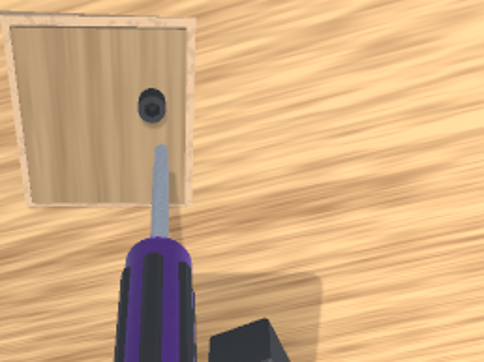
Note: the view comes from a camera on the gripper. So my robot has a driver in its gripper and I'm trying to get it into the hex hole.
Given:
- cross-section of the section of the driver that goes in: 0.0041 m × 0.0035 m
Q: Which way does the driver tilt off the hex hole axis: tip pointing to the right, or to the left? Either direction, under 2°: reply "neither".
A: neither
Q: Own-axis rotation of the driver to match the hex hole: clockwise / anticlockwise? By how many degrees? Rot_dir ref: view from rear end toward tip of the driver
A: Unclear from this view: probably between 14° clockwise and 18° anticlockwise. I'd look again from closer, or from another side.
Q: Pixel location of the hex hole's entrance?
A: [151, 109]
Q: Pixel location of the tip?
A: [161, 150]
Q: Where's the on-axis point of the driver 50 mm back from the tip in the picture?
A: [158, 256]
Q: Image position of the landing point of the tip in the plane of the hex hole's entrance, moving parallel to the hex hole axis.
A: [160, 109]
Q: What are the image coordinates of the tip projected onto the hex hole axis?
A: [151, 151]
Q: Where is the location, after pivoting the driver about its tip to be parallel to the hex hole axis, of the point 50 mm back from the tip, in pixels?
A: [163, 253]
